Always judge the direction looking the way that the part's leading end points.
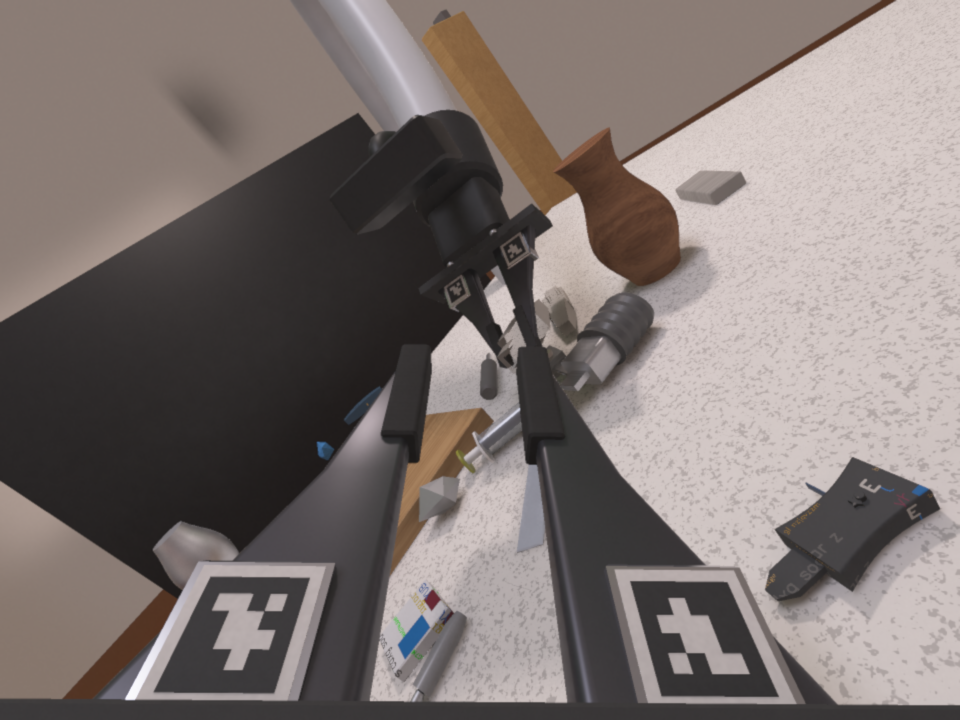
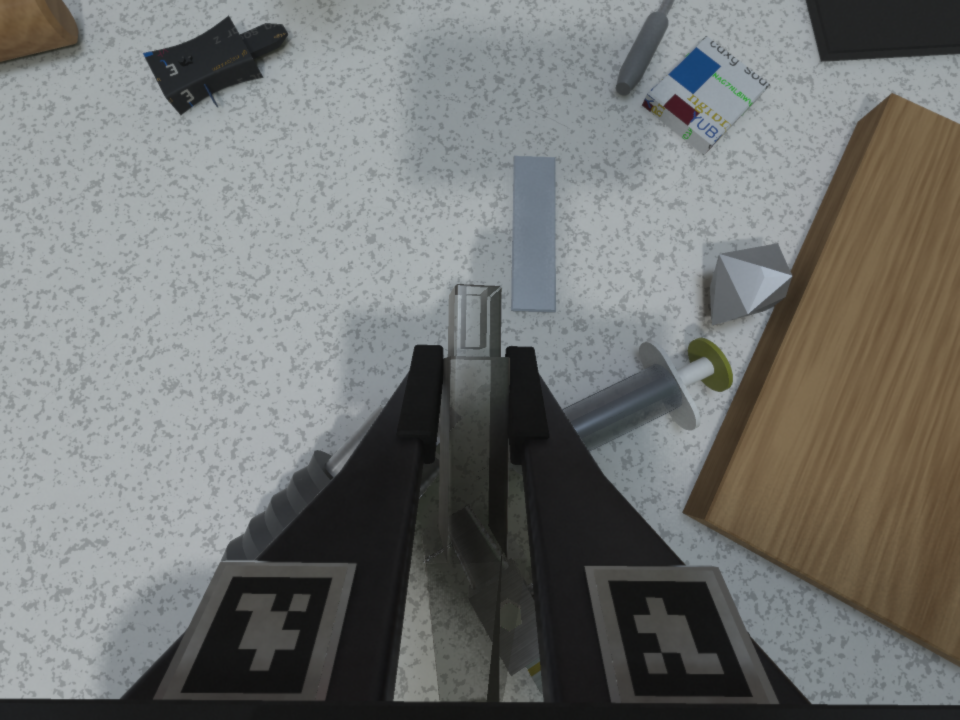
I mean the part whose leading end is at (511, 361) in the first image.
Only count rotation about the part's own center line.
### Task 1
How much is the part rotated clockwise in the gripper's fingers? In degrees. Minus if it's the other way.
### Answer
9
